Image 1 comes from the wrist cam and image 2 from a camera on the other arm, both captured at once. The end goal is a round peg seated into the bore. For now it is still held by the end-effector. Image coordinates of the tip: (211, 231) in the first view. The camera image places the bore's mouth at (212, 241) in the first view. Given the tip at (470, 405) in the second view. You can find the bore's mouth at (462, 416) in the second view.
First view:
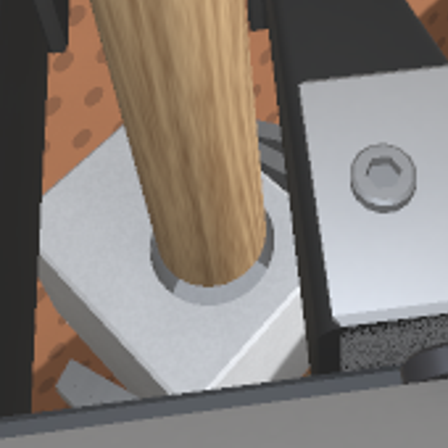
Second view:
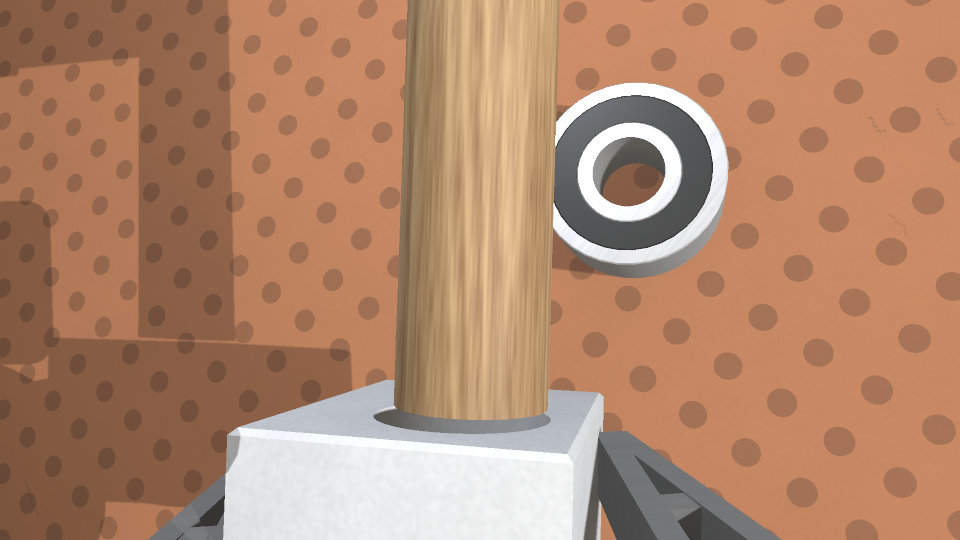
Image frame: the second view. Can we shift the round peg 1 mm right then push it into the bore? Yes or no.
No. That move goes the wrong way. Shift the round peg 1 mm left. Then guide it straight in.
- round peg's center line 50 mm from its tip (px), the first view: (180, 59)
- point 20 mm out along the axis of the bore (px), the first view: (200, 183)
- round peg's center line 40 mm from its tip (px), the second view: (481, 66)
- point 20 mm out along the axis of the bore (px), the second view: (467, 244)
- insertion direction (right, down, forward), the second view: [-0.03, 1.00, -0.03]
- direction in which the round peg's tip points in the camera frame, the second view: [-0.03, 1.00, -0.02]
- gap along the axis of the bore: 1 mm
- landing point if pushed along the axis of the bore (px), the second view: (470, 415)
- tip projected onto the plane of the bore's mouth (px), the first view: (211, 234)

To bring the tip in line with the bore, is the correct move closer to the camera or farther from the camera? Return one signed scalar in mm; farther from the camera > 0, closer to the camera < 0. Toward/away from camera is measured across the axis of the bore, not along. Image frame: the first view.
-1
